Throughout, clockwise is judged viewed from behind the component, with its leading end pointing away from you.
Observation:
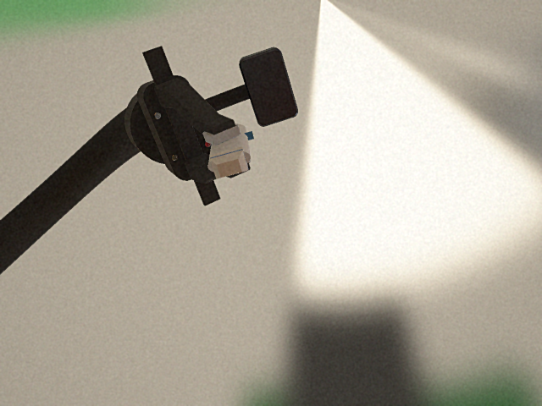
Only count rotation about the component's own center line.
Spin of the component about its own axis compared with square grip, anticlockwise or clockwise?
Anticlockwise
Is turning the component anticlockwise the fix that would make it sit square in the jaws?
No
